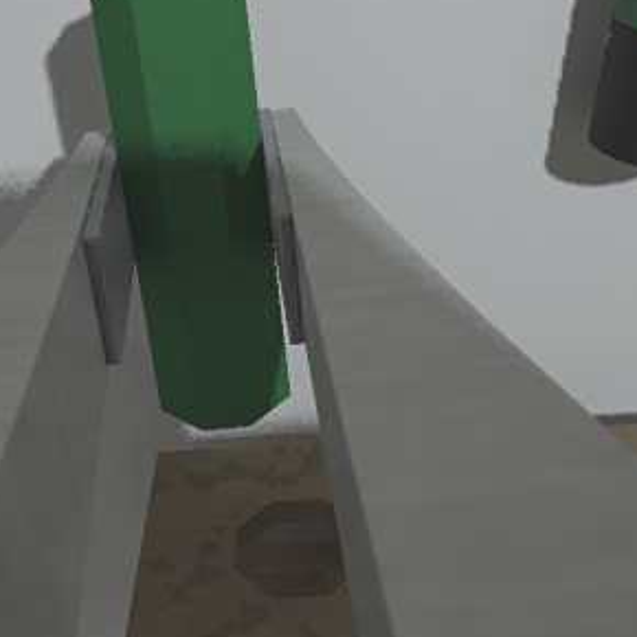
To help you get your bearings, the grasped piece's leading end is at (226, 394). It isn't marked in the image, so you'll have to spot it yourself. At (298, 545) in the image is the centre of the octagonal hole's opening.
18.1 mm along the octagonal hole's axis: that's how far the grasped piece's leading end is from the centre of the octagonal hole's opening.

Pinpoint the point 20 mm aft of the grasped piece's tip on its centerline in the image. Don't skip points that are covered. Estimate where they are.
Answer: (203, 238)
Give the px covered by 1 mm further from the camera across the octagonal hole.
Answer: 6.5
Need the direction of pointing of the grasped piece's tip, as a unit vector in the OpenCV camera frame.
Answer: [0.13, 0.92, 0.37]
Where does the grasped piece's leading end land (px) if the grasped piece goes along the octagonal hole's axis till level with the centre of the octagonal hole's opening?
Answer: (244, 519)
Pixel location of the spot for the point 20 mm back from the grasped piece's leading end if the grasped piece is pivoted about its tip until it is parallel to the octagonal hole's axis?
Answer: (203, 238)
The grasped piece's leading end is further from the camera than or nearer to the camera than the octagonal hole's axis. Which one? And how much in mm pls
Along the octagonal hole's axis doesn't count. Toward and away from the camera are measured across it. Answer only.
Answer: 5.3 mm further
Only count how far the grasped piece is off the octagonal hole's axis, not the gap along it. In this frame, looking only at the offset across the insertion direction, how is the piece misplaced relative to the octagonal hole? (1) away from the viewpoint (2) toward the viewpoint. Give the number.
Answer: 1
